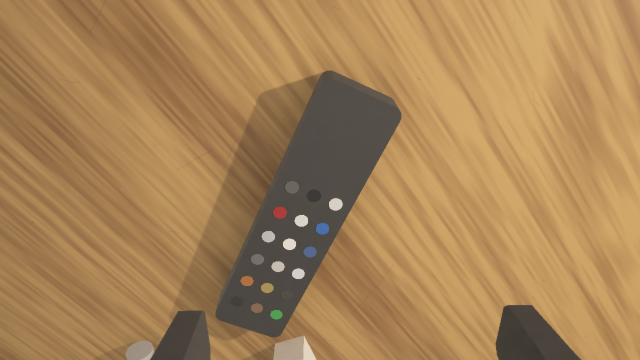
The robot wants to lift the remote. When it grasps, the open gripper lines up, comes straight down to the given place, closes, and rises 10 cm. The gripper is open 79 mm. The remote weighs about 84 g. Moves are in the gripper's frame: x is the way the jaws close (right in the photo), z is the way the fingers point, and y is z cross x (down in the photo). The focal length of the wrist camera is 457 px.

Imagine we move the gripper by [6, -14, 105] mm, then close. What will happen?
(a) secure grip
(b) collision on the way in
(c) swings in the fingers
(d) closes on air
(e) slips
d

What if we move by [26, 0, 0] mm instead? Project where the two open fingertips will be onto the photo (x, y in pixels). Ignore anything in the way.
[303, 329] and [593, 323]

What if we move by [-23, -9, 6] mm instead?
[122, 289] and [412, 284]

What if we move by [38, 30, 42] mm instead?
[339, 305] and [544, 302]
